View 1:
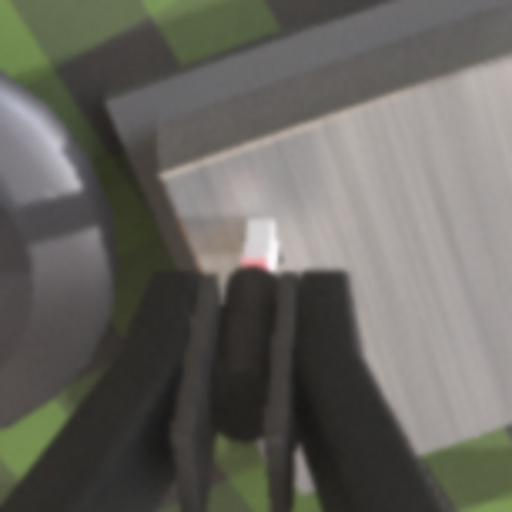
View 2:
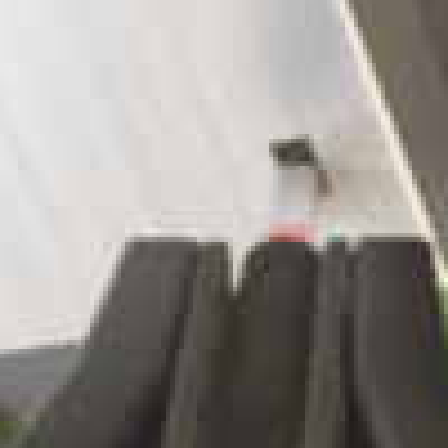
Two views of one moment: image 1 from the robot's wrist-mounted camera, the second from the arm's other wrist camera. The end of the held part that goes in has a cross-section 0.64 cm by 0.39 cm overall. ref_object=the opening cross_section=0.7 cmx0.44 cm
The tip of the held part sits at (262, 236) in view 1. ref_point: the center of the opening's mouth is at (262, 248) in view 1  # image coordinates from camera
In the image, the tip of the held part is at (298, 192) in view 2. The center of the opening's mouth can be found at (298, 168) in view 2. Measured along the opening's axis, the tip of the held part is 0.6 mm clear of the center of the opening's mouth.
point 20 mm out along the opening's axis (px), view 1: (275, 317)
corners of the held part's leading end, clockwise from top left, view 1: (248, 218), (274, 218), (276, 253), (251, 254)
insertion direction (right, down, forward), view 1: [-0.16, -0.46, 0.88]
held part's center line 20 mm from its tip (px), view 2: (283, 309)
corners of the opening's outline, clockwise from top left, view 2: (266, 143), (308, 136), (330, 193), (289, 200)
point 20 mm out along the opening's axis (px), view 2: (251, 291)
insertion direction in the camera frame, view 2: [0.14, -0.54, 0.83]
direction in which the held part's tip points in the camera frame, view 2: [-0.01, -0.51, 0.86]
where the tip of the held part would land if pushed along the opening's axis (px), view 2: (299, 188)
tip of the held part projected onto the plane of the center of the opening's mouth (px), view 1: (262, 234)
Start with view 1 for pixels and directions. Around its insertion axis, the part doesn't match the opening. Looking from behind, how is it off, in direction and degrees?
Clockwise by 16°
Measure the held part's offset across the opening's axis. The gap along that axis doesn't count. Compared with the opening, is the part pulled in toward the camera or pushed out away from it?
Pulled in
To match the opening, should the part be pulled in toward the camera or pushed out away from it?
Pushed out
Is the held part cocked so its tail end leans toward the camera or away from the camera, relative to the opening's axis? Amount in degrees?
away, 2°
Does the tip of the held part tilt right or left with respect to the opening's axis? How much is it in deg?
right, 9°
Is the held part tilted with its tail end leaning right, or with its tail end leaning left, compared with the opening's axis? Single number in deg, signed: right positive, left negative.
-9
